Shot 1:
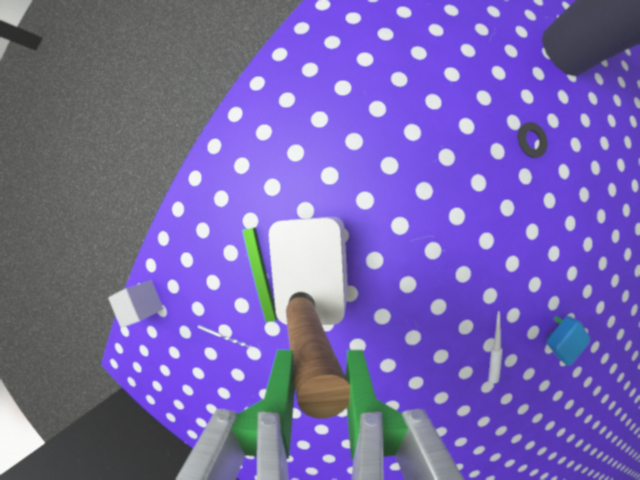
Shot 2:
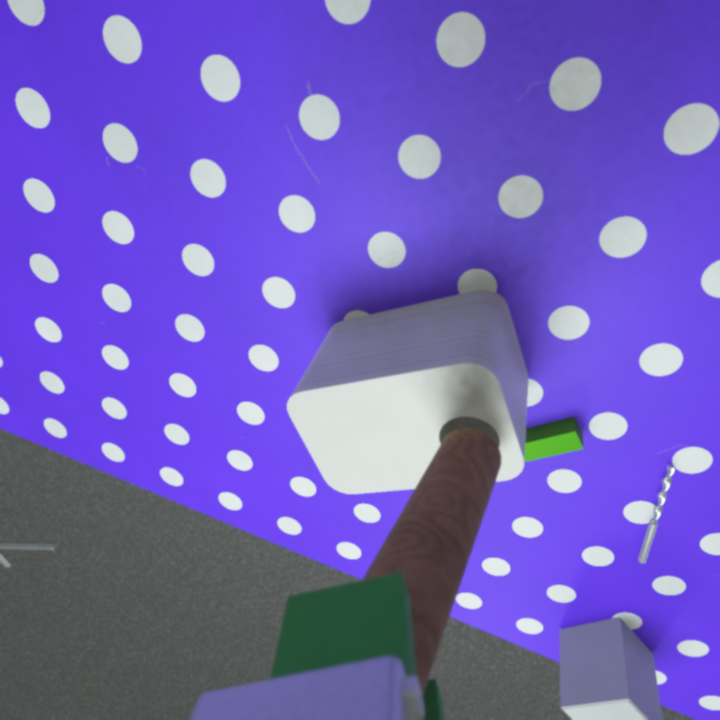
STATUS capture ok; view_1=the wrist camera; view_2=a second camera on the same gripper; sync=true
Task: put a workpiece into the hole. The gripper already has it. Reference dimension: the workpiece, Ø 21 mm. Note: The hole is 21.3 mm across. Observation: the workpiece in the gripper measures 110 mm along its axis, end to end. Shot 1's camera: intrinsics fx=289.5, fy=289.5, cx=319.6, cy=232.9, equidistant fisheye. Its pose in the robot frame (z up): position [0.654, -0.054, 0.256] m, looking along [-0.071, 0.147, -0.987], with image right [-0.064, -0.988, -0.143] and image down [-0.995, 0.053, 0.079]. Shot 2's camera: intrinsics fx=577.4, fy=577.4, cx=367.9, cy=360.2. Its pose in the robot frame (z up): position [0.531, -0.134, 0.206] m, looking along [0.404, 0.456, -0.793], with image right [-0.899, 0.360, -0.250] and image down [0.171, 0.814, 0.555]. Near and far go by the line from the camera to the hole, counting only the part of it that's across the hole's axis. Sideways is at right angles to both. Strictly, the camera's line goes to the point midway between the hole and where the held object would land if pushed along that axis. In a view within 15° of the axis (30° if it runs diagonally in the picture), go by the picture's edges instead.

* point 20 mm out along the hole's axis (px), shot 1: (295, 314)
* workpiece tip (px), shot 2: (470, 456)
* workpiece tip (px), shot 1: (300, 311)
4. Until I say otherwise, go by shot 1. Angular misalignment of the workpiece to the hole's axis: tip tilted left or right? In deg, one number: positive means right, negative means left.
-13
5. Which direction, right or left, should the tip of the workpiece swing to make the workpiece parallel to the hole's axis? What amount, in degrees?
right, 13°
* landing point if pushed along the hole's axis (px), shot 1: (302, 306)
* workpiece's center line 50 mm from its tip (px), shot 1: (307, 337)
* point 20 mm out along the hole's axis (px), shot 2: (462, 481)
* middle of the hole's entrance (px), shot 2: (468, 440)
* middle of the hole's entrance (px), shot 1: (301, 304)
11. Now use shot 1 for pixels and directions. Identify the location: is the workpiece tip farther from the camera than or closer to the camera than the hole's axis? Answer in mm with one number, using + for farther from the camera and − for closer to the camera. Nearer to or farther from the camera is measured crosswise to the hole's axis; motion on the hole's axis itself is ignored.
1
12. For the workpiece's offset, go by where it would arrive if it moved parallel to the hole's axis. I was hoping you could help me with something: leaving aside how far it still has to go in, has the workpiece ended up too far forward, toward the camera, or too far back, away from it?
back
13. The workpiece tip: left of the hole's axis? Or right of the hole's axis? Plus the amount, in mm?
right, 1 mm
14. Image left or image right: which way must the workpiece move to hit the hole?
Image left
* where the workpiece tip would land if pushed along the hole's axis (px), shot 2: (473, 438)
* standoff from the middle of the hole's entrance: 9 mm
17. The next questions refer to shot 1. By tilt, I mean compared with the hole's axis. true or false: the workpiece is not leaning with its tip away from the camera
false
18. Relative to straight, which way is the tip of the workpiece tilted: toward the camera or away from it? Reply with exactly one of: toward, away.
away
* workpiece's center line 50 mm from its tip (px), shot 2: (430, 542)
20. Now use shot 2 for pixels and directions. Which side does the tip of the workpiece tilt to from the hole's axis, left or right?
right
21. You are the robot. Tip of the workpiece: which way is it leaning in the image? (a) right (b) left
a
